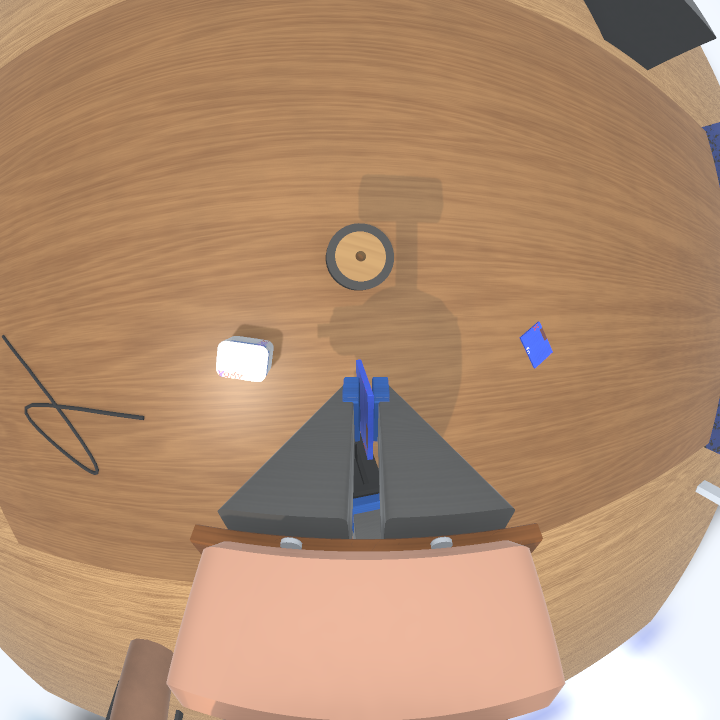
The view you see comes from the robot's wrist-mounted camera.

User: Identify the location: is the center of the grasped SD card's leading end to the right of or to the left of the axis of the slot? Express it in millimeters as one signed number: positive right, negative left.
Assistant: 2

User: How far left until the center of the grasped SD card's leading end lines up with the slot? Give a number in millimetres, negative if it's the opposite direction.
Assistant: 2

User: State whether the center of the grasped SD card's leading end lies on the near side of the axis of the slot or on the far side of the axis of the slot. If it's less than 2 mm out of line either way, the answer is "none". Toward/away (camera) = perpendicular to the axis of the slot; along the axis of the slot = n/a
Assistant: none

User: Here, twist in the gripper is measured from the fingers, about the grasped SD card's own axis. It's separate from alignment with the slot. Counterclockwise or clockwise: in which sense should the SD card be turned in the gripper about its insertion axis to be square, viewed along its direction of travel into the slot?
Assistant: Clockwise

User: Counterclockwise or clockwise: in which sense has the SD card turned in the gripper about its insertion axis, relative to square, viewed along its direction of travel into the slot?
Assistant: Counterclockwise
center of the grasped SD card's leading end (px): [364, 439]
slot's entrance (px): [359, 463]
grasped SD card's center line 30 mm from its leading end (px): [364, 380]
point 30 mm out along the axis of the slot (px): [357, 413]
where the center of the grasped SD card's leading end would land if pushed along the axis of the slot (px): [365, 463]
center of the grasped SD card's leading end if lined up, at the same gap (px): [358, 439]
